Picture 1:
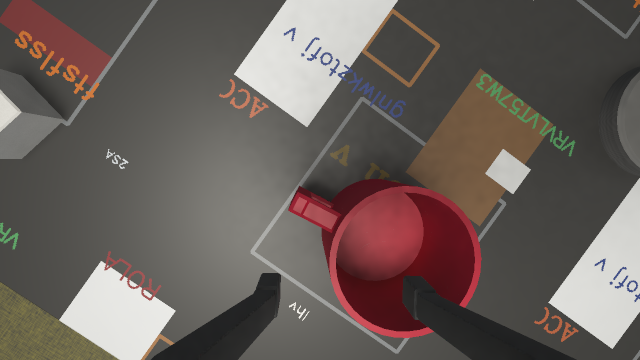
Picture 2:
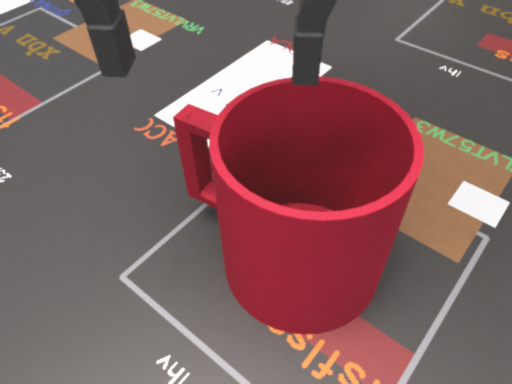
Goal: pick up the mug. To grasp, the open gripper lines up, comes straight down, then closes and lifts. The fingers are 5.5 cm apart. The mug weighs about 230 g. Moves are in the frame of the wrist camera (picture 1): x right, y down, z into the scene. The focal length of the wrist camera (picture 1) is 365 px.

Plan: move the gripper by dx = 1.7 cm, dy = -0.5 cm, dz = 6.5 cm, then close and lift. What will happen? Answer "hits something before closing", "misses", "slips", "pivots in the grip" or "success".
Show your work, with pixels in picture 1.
Open fingertips: (318, 248) and (405, 250)
Their height above the table: 5.5 cm
Way in: clear.
The fingers overlap it by 3.4 cm from their tips.
Width at the pads: 0.3 cm
Once gripped, the pads press on it head-on.
Weight: about 230 g
Center of mass: (377, 238), 3.4 cm horizontally from the middle of where it's gripped
The pads can hold that.
Answer: success
